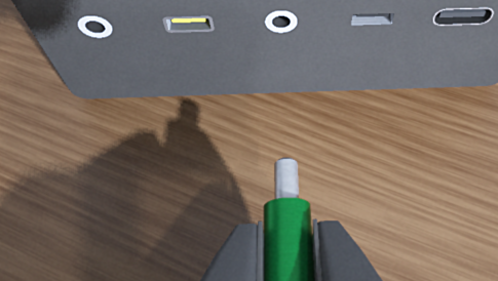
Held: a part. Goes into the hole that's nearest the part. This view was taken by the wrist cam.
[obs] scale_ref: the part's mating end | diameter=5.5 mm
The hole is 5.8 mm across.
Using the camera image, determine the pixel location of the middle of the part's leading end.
(285, 160)

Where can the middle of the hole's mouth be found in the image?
(281, 21)

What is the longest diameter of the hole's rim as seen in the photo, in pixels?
19

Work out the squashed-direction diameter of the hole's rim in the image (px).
13

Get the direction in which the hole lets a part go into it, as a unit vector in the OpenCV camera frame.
[-0.04, -0.78, 0.63]

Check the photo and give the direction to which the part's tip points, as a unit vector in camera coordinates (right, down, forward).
[-0.04, -0.78, 0.63]

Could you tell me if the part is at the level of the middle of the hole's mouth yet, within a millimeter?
No

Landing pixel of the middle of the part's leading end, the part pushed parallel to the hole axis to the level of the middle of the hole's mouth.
(281, 21)

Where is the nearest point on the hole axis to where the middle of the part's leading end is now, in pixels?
(285, 160)

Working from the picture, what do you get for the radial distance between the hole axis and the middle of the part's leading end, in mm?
0.1
